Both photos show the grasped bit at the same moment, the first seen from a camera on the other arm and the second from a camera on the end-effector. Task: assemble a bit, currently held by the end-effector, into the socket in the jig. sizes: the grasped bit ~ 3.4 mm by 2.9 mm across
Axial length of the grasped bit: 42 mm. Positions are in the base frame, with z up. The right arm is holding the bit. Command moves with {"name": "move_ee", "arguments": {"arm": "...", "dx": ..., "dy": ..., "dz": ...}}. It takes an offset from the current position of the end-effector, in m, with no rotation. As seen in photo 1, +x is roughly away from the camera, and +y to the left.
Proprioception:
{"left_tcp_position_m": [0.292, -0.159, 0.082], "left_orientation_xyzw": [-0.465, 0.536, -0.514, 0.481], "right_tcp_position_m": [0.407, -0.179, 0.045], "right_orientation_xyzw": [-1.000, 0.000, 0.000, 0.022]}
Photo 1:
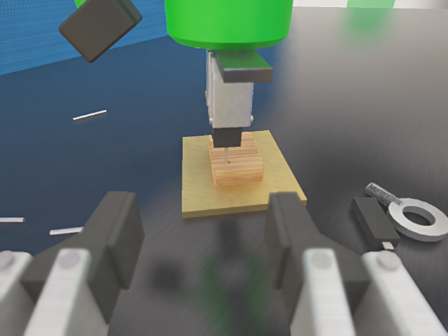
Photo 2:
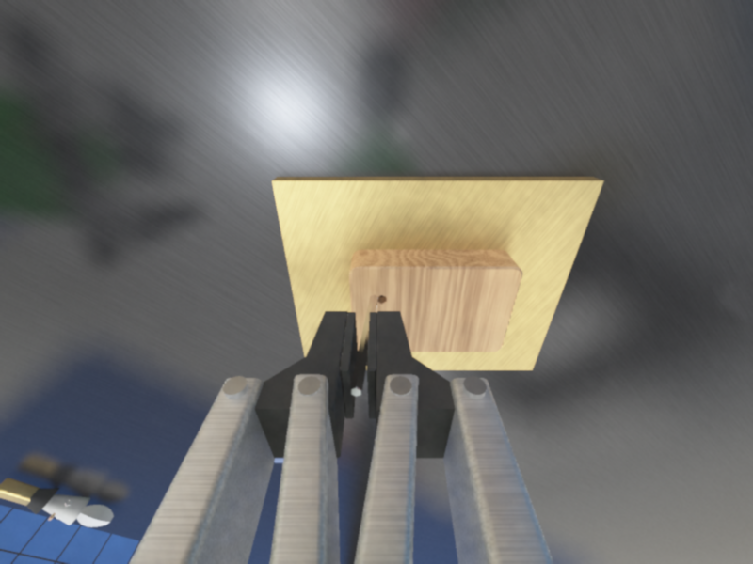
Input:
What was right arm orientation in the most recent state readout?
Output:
[-1.000, 0.000, 0.000, 0.022]

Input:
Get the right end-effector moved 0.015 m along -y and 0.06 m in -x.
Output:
{"name": "move_ee", "arguments": {"arm": "right", "dx": -0.060, "dy": -0.015, "dz": 0.000}}
